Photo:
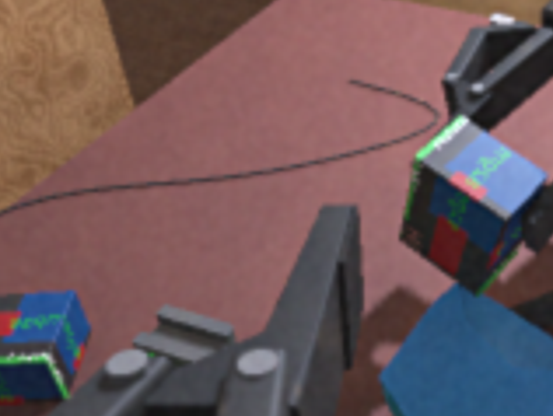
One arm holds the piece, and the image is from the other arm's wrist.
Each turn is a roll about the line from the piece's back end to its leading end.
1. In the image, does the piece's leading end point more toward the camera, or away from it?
toward

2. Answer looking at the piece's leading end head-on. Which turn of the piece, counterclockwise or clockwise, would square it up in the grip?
counterclockwise

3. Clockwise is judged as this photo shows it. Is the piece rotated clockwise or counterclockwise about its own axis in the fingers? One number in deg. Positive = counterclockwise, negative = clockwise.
-15
